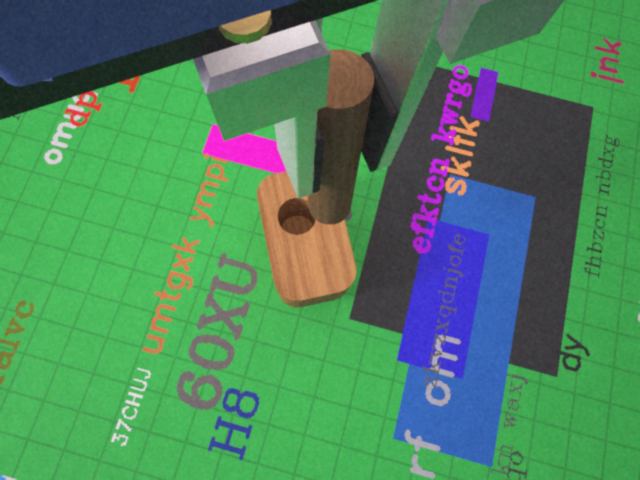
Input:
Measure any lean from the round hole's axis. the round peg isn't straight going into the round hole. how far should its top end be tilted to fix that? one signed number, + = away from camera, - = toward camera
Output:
-5°
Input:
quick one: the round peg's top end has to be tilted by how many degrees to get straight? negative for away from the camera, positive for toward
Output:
+5°
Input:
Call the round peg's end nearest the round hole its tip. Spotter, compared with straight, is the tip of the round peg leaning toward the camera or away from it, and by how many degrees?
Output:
Toward the camera, 5°
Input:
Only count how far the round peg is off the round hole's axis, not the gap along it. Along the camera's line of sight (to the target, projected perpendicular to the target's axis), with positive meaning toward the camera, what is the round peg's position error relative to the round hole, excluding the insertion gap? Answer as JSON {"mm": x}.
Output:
{"mm": 2.3}
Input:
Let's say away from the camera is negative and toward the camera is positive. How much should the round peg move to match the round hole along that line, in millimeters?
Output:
-2.3 mm
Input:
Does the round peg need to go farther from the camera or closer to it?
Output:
Farther from the camera, by 2.3 mm.
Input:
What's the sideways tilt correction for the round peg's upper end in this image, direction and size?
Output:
Right, 2°
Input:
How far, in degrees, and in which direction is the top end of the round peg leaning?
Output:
2° to the left
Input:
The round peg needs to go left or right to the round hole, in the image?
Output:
Left
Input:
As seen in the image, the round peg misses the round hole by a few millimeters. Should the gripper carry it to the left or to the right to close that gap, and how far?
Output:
To the left, 10.2 mm
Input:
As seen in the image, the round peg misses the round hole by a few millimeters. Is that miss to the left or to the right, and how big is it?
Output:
To the right, 10.2 mm
